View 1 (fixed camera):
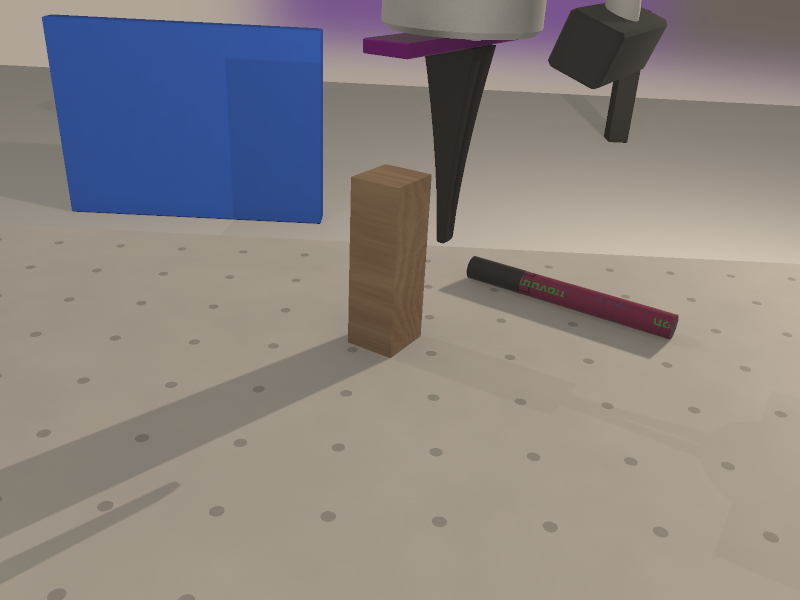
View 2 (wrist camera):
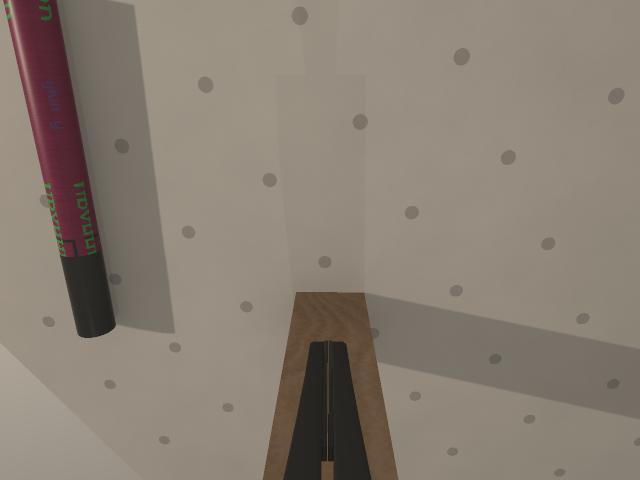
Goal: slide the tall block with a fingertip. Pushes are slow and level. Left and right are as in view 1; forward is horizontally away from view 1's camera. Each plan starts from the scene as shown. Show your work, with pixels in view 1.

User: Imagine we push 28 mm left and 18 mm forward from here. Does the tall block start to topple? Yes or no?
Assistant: Center of mass: (388, 261)
Path: (444, 240) to (390, 225)
The push is 71 mm up, and the edge of the base is 15 mm past the center of mass.
Tipping takes table friction over about 0.2, and most tables have more.
Answer: Yes

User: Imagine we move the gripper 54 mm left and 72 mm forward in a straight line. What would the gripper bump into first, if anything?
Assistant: Path of the gripper's tip: (444, 240) to (350, 193)
Height above the table: 71 mm to 71 mm
After 16 mm, a finger hits the tall block at (416, 180).
Answer: The tall block

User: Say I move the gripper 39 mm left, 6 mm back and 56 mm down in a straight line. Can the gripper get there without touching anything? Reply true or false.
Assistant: Path of the gripper's tip: (444, 240) to (366, 335)
Height above the table: 71 mm to 15 mm
After 30 mm, a finger hits the tall block at (402, 186).
Answer: false
